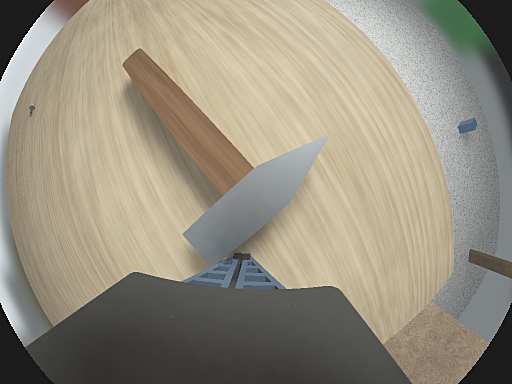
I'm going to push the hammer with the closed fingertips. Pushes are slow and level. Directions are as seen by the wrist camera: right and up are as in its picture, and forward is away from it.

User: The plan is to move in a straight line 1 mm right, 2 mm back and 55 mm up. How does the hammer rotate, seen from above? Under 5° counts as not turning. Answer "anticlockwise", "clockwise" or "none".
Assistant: clockwise
